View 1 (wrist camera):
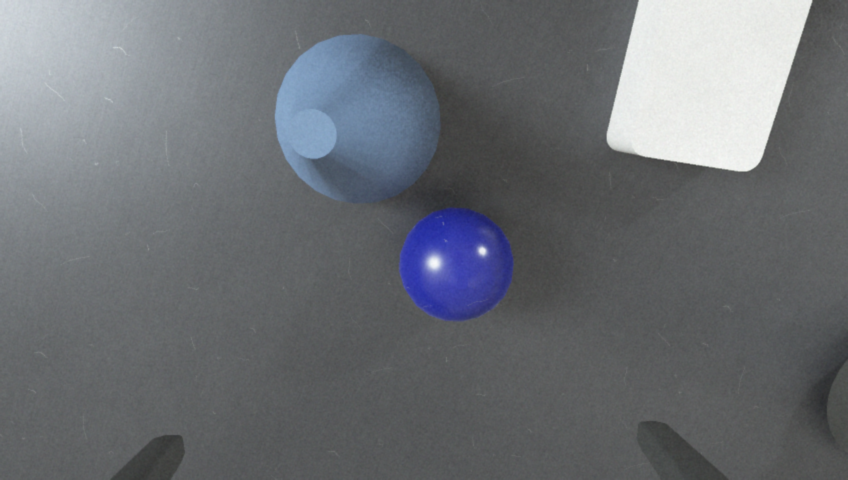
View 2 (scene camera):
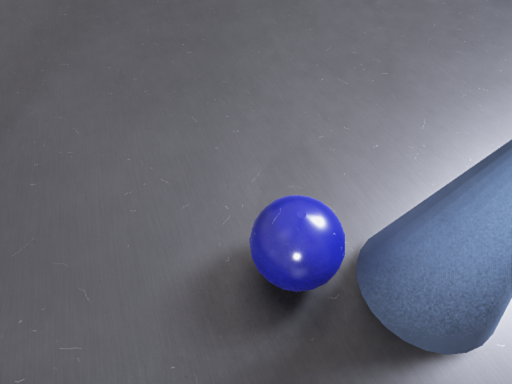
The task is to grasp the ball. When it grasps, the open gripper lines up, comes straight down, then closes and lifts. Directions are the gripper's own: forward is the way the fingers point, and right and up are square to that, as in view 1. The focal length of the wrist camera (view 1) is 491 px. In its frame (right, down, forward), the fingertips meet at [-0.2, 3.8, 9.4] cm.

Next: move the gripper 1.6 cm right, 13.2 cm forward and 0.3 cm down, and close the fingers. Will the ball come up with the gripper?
Yes.

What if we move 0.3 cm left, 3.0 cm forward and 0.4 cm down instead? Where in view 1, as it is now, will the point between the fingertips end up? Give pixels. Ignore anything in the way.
[400, 374]
